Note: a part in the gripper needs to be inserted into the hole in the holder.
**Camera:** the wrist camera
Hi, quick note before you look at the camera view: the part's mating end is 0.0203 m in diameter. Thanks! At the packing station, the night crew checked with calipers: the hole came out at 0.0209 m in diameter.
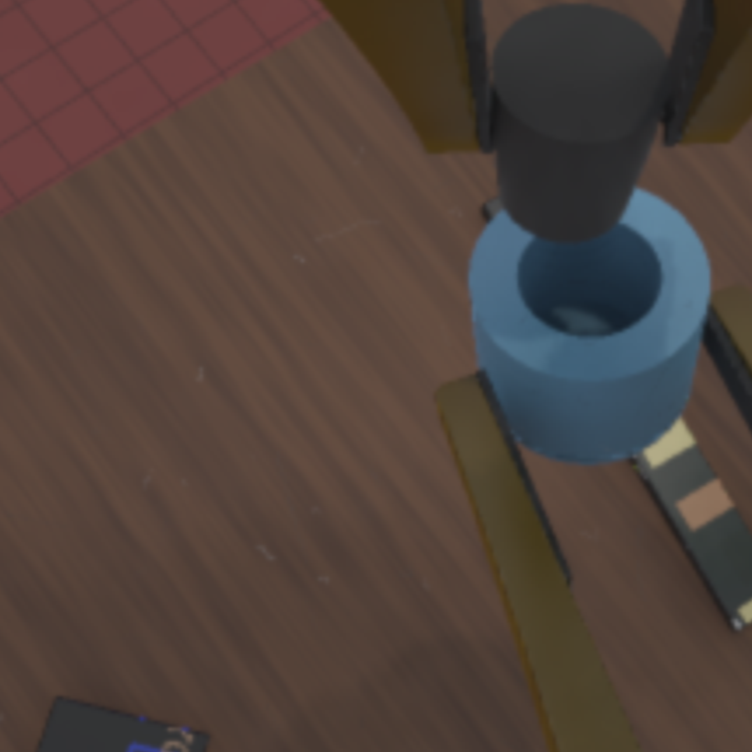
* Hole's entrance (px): (589, 275)
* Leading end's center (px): (563, 187)
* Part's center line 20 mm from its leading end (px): (578, 89)
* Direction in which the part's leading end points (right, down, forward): [-0.07, 0.49, 0.87]
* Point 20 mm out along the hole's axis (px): (592, 189)
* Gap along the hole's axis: 15 mm
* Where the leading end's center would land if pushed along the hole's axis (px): (563, 252)
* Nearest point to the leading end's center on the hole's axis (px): (592, 211)
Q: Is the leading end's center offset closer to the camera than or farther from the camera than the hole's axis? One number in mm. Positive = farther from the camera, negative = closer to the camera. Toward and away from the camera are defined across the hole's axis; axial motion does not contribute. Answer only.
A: 4
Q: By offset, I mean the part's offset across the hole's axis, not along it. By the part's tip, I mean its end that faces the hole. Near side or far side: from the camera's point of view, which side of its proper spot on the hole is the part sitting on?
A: Far side
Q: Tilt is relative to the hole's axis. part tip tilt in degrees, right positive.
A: -5
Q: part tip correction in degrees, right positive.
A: 5
